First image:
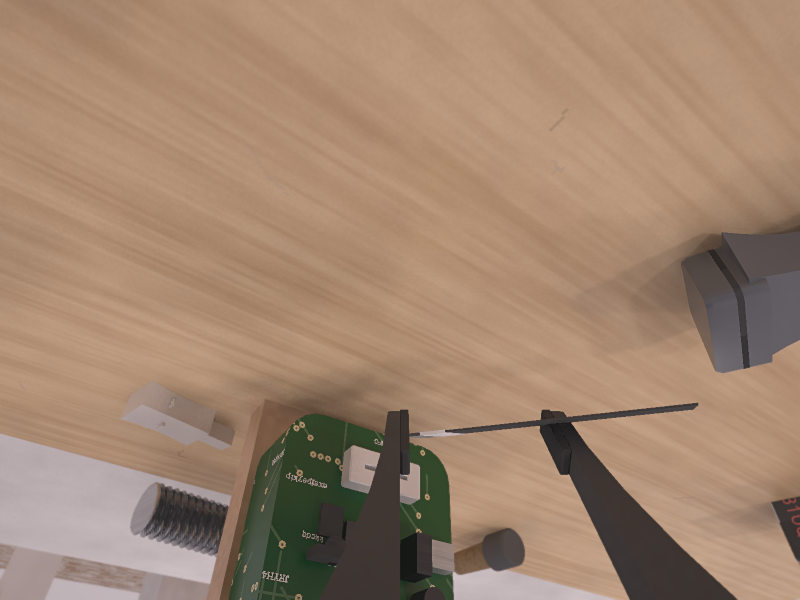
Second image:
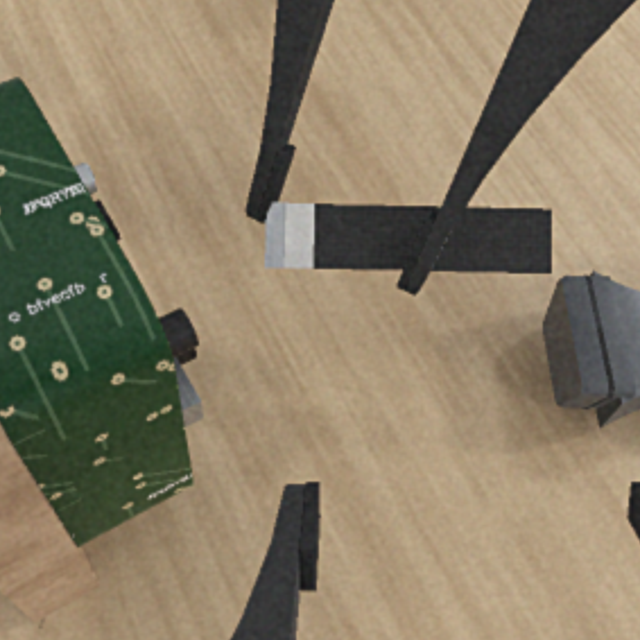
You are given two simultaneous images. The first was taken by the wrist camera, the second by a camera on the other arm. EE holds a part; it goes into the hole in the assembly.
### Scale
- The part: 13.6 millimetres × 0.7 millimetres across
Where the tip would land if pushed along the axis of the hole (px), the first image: x=353, y=480
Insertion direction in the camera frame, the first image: [-0.53, 0.56, 0.63]
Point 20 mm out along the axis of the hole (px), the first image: x=426, y=445
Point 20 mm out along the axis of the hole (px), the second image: x=244, y=307
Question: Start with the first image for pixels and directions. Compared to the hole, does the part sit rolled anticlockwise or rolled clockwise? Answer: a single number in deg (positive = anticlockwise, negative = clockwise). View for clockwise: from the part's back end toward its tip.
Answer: 23
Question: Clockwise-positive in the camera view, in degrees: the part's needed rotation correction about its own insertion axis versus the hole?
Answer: 23°
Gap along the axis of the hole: 30.8 mm
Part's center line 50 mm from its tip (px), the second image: x=506, y=240
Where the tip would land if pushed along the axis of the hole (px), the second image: x=128, y=296
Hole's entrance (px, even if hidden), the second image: x=154, y=349
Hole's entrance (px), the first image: x=386, y=472
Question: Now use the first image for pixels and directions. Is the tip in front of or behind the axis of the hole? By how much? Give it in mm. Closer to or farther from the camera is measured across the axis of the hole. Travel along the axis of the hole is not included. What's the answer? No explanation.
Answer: In front, 11.1 mm
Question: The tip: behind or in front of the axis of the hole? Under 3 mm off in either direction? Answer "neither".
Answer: In front
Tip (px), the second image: x=265, y=235
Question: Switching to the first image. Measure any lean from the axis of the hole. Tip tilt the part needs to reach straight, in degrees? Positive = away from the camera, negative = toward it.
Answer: +22°
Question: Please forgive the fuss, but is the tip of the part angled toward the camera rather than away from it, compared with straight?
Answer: Yes
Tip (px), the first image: x=415, y=436
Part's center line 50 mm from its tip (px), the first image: x=643, y=411
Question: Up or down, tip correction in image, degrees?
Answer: Down 26°
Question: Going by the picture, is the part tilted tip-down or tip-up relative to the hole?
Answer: tip-up
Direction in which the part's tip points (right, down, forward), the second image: [-1.00, -0.02, 0.00]
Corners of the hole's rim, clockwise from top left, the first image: x=365, y=464, x=407, y=476, x=407, y=480, x=365, y=467
